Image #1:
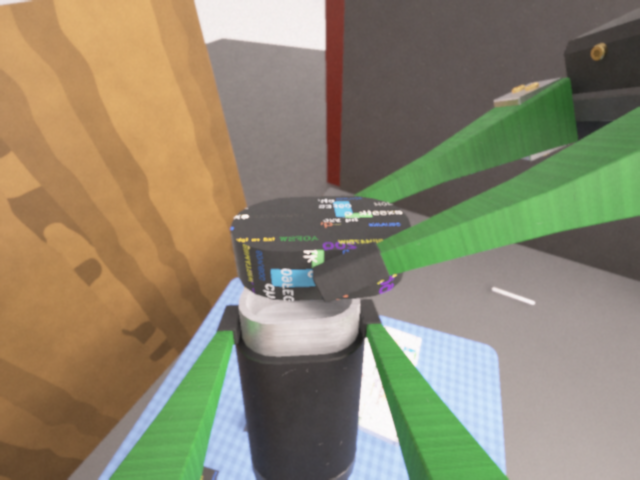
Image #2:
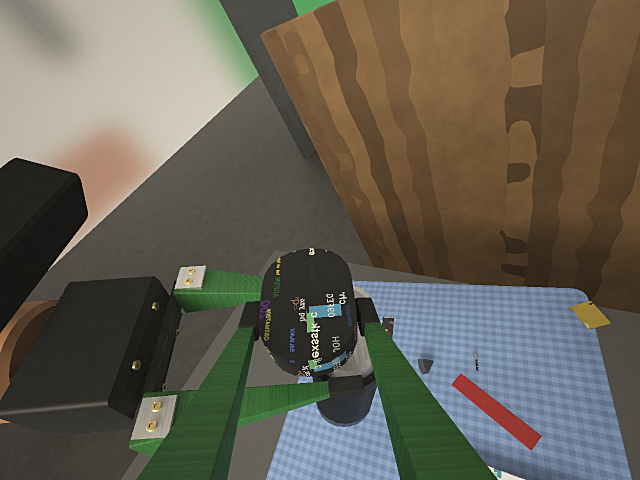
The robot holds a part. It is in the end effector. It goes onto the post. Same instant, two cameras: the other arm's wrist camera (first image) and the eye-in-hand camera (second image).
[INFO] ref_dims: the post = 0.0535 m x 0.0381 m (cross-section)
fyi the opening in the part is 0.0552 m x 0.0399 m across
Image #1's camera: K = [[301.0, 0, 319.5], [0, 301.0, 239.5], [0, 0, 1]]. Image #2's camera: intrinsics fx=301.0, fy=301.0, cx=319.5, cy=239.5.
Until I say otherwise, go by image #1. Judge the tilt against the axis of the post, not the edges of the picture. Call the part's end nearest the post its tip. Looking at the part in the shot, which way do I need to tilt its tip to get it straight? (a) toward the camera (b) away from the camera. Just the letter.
a

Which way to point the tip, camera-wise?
Toward the camera.

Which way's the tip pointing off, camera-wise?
Away from the camera.

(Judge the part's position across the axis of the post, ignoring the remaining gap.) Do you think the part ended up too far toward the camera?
Yes

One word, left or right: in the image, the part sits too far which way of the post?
right

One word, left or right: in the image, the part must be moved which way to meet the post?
left

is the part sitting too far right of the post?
yes

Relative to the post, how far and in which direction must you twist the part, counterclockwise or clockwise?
Twist it 2° counterclockwise.

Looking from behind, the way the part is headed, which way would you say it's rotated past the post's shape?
Clockwise.
